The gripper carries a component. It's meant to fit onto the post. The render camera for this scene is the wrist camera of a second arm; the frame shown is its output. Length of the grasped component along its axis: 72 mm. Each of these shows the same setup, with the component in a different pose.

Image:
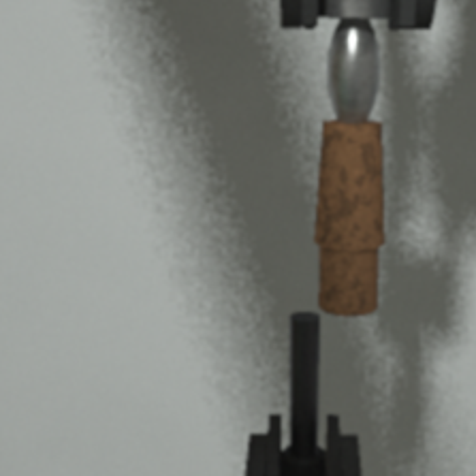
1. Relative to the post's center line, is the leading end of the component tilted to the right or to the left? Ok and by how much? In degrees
0 degrees
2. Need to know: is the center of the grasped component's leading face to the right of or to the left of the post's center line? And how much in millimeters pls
7.5 mm right

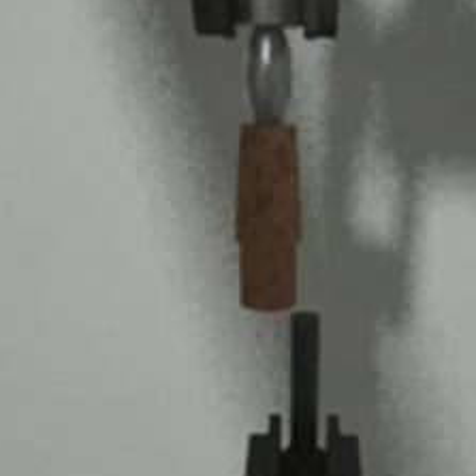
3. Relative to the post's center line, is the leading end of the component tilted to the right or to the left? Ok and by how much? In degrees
0 degrees
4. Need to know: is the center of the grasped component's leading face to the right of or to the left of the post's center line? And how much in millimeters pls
6.5 mm left

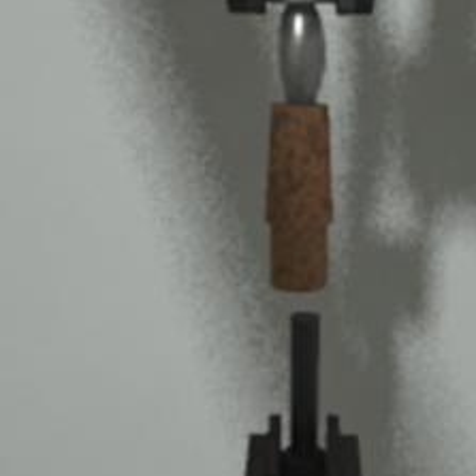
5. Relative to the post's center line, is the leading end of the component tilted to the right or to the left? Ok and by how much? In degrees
0 degrees
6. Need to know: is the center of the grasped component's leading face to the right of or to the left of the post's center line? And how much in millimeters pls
1.2 mm left

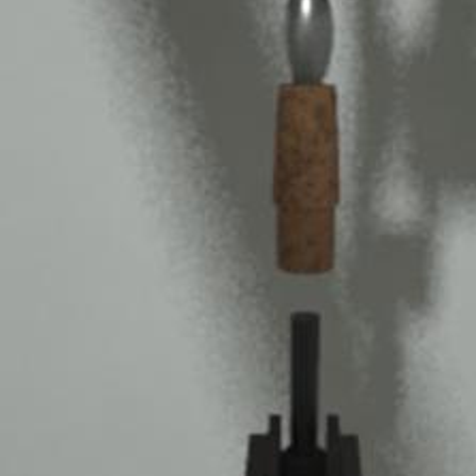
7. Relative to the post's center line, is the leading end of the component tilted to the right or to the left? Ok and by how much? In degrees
0 degrees
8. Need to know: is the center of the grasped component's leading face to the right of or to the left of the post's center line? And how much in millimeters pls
0.0 mm

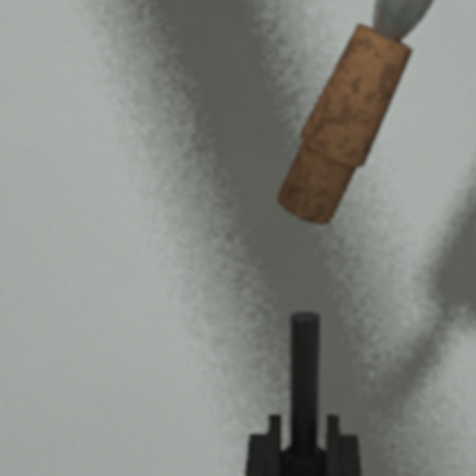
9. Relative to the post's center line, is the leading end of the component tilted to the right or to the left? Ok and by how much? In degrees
23 degrees left
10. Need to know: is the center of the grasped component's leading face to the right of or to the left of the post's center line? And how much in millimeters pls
0.5 mm left

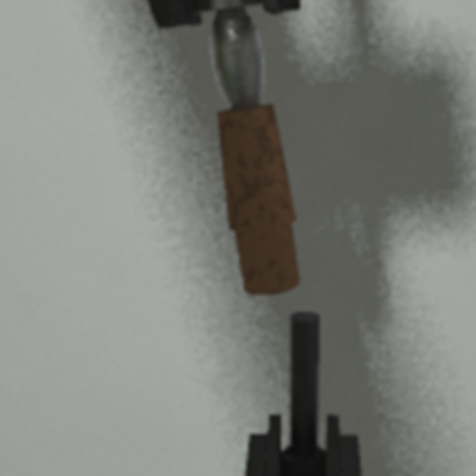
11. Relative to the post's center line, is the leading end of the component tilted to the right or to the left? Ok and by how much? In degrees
8 degrees right
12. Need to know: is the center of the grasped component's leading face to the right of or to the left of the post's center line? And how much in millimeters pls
5.9 mm left

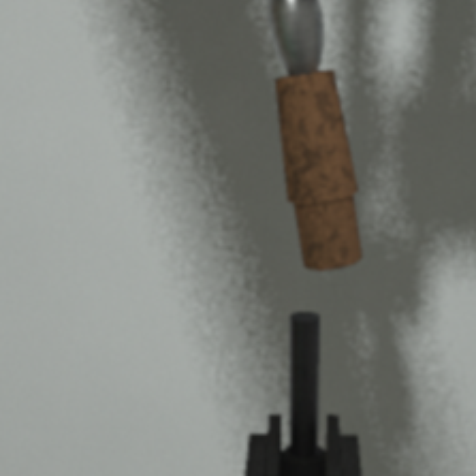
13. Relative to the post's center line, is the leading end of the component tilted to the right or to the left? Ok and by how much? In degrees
9 degrees right
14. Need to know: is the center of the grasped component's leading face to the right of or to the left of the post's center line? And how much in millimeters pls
4.8 mm right
